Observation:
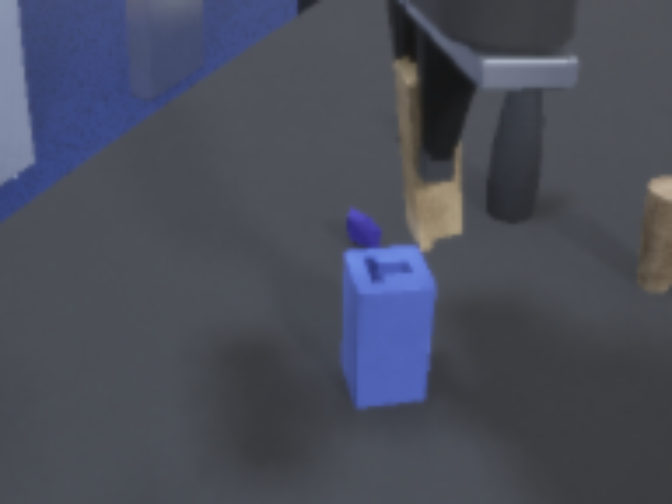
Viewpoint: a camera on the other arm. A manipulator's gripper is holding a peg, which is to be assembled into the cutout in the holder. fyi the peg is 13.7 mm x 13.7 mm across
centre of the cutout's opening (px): (389, 268)
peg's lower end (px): (436, 233)
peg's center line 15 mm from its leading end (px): (434, 191)
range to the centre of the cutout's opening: 26.2 cm
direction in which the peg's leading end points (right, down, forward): [0.05, 0.84, 0.54]
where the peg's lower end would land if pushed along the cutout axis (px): (430, 294)
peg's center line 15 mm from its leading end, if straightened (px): (440, 187)
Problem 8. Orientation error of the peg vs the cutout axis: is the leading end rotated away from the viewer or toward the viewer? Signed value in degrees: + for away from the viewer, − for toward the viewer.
10
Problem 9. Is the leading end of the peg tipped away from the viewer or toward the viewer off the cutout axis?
away
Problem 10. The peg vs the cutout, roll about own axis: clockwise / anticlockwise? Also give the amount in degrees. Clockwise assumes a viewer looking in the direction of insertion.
Unclear from this view: somewhere between 11 degrees clockwise and 24 degrees anticlockwise. A closer look or another angle would help.
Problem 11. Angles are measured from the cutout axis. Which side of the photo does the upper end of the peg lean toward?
The left.
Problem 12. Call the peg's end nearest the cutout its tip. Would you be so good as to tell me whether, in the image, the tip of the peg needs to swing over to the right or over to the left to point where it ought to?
It needs to swing 7° over to the left.
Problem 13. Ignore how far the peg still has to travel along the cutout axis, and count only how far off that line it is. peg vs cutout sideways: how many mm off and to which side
13.3 mm, right
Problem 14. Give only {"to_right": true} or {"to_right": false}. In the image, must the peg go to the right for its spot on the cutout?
{"to_right": false}
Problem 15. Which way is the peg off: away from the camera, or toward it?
toward
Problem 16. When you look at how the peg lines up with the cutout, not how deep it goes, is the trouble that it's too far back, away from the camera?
No
